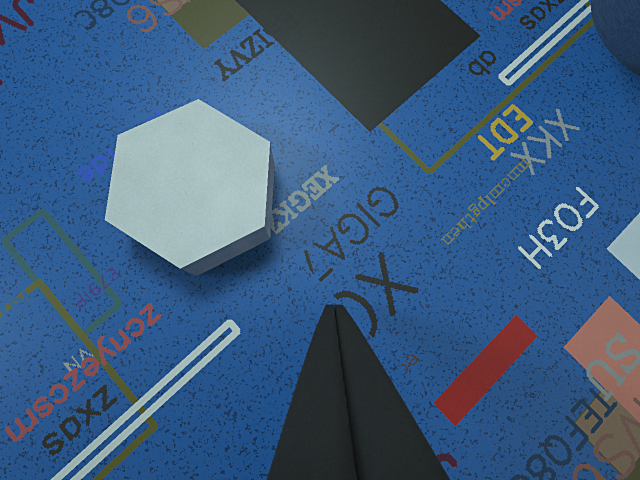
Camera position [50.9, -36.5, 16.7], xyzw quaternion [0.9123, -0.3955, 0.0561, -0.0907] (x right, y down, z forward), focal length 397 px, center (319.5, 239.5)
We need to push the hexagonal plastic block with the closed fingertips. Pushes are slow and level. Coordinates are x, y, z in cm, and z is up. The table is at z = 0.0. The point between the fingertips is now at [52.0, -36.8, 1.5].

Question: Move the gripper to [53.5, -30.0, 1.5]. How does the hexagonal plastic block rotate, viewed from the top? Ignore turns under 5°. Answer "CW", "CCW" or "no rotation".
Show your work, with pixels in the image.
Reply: The push goes from [334, 308] to [234, 163].
In the image, it goes mostly up.
The center of mass is at [197, 189].
The push's line passes right of the center of mass.
Pushing up, right of the center of mass, turns it counterclockwise.
Answer: CCW

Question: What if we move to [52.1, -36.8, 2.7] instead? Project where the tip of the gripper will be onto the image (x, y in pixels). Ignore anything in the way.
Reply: [339, 303]
